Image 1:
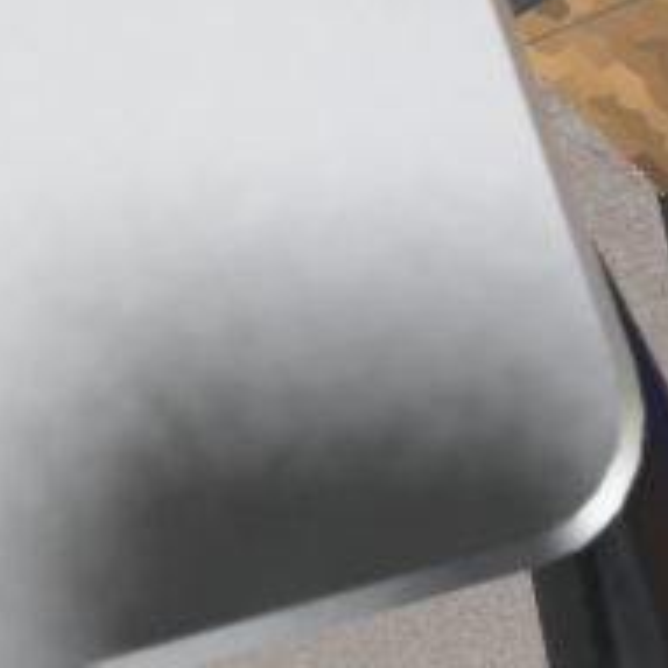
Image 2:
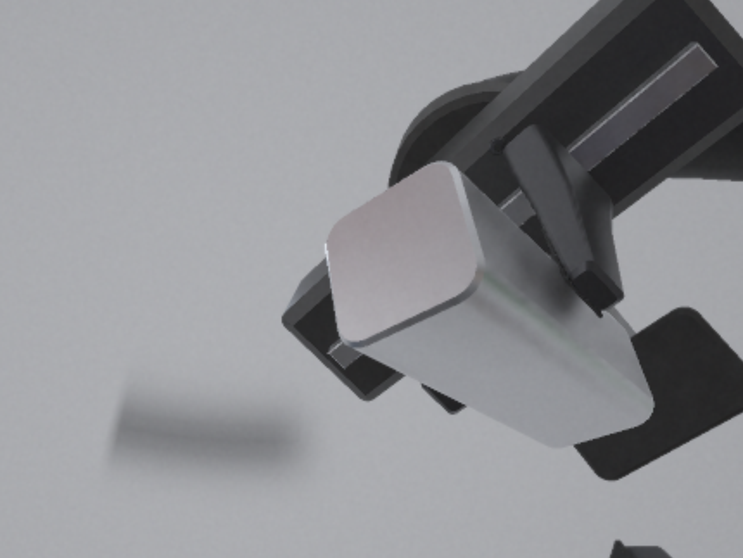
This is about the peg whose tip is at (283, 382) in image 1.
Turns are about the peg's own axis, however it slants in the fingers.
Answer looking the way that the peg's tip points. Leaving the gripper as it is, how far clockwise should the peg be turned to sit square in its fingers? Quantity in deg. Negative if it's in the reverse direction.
14

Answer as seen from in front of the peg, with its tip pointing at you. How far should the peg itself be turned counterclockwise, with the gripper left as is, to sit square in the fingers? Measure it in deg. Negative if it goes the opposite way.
14
